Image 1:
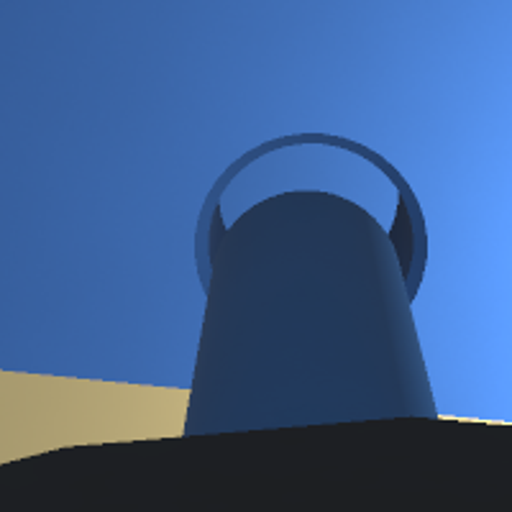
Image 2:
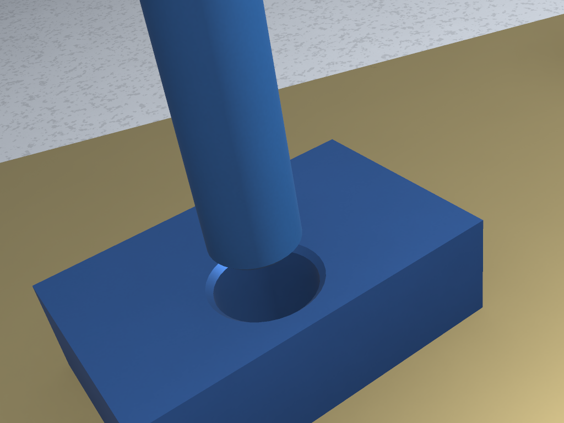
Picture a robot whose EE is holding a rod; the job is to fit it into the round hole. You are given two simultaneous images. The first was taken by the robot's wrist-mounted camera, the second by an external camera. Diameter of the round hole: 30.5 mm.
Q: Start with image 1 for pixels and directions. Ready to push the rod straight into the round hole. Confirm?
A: Yes. It's lined up and straight, so guide it straight in.
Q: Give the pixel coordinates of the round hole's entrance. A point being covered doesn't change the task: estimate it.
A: x=311, y=247
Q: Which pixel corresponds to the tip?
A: x=306, y=278
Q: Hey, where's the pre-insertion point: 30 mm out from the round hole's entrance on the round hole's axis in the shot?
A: x=314, y=312
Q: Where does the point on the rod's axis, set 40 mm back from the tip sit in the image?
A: x=309, y=386
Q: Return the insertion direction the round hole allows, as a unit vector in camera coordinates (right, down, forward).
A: [0.00, -0.15, 0.99]
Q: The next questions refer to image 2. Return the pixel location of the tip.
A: x=255, y=243
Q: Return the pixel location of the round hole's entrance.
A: x=265, y=279
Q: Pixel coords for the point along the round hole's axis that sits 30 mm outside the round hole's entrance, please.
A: x=245, y=190
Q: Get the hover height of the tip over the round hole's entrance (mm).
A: 13.5 mm
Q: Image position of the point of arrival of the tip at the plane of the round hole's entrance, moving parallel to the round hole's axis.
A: x=263, y=281
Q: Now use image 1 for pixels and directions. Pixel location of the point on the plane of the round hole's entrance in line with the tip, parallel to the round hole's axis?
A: x=305, y=251
